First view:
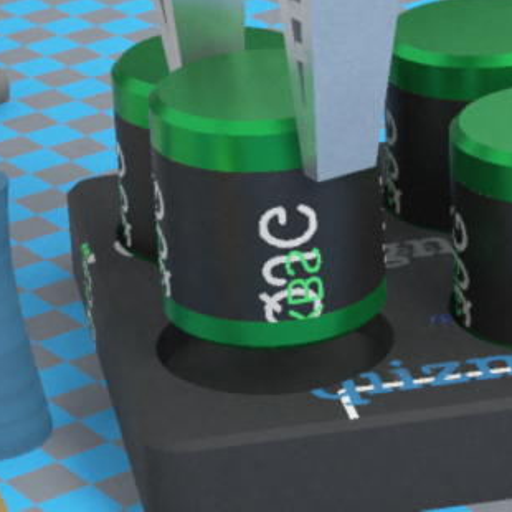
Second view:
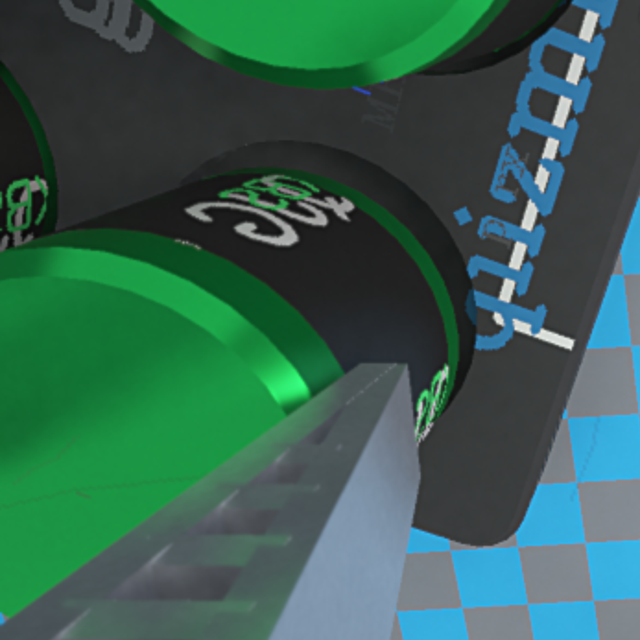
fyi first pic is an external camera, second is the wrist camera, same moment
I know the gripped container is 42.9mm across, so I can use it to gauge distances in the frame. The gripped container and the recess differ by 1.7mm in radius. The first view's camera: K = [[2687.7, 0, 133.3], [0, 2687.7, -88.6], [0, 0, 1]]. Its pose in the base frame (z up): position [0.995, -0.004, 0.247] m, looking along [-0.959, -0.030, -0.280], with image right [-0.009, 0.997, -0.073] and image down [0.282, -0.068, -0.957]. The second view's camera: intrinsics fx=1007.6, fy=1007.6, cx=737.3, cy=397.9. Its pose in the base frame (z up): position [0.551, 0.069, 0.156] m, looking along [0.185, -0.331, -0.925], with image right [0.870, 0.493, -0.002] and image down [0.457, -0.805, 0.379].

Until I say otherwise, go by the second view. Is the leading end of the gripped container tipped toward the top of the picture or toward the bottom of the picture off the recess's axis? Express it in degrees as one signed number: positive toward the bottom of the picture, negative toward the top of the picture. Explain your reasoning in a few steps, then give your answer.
Leading end at (301, 326)
30 mm back along its center line: (186, 415)
If it were straight, that would be at (187, 415)
The difference has a component of 0.0 px toward the bottom of the picture
At about 8.88 px/mm, that's 0.0 / 8.88 = 0.0 mm
Its rear end leans asin(0.0 / 30) = 0° that way
Answer: 0
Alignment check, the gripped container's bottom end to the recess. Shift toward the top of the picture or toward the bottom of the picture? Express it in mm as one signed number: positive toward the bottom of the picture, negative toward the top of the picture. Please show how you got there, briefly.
Leading end at (301, 326), recess at (312, 307)
Gap along the axis ≈ 7.8 mm
Pushed straight in, it lands at (323, 309)
Its miss has a component of 1.4 px toward the bottom of the picture
Scale that way ≈ 6.91 px/mm
Offset = 1.4 / 6.91 = 0.2 mm
Answer: -0.2
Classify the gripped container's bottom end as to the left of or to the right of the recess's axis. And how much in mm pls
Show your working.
Leading end at (301, 326), recess at (312, 307)
Gap along the axis ≈ 7.8 mm
Pushed straight in, it lands at (323, 309)
Its miss has a component of 10.4 px to the right
Scale that way ≈ 7.1 px/mm
Offset = 10.4 / 7.1 = 1.5 mm
Answer: 1.5 mm right
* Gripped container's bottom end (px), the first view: (275, 306)
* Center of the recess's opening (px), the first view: (274, 340)
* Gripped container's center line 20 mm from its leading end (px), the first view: (269, 209)
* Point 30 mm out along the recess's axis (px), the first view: (265, 196)
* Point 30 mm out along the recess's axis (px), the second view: (208, 386)
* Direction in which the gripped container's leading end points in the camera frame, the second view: [0.00, -0.38, 0.93]
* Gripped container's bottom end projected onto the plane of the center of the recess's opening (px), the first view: (277, 343)
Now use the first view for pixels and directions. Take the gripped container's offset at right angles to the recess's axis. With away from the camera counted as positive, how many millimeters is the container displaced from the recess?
-1.4 mm
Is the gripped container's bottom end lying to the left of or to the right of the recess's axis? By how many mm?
0.6 mm right
